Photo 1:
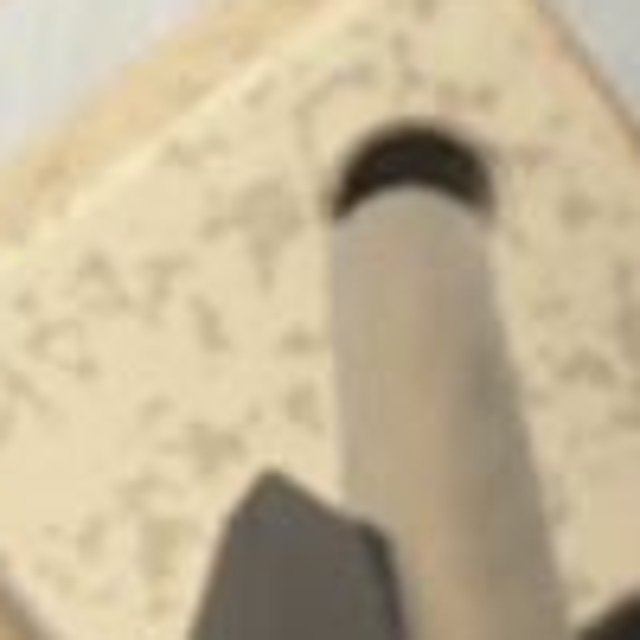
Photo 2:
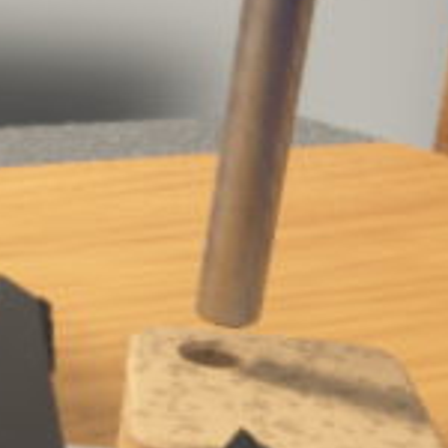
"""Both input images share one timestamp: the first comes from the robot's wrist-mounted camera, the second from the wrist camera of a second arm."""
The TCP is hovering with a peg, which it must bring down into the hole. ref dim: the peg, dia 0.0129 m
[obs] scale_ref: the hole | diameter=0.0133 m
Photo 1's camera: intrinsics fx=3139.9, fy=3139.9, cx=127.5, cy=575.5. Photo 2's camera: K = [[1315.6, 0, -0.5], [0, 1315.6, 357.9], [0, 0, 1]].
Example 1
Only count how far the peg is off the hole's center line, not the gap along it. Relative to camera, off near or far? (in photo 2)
Near
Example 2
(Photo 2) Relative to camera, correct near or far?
Far
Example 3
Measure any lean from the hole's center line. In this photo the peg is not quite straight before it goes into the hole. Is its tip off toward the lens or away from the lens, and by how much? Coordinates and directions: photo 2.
Away from the lens, 2°
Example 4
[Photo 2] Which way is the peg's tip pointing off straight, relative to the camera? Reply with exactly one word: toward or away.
away
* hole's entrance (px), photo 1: [416, 213]
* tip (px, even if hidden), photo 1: [408, 265]
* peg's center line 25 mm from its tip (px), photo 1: [424, 379]
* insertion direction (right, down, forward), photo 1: [0.02, -0.38, 0.92]
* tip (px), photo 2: [227, 317]
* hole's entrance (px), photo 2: [217, 354]
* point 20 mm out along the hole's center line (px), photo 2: [230, 259]
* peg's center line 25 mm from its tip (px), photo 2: [247, 194]
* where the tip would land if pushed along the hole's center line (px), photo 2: [221, 358]
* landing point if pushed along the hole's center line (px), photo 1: [402, 234]
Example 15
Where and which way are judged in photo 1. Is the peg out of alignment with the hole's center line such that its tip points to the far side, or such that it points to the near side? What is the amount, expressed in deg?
near side, 2°
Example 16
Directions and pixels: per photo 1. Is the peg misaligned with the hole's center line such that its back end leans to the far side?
yes
